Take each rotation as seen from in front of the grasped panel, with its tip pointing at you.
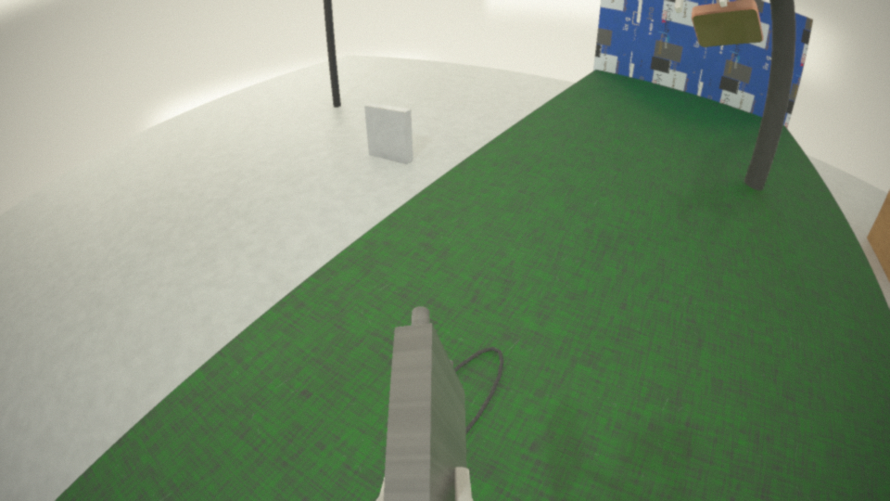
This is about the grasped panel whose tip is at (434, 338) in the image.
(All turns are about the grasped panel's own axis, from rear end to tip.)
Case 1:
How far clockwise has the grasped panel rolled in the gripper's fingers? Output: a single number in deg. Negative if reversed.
12.9
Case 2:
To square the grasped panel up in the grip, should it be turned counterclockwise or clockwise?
counterclockwise
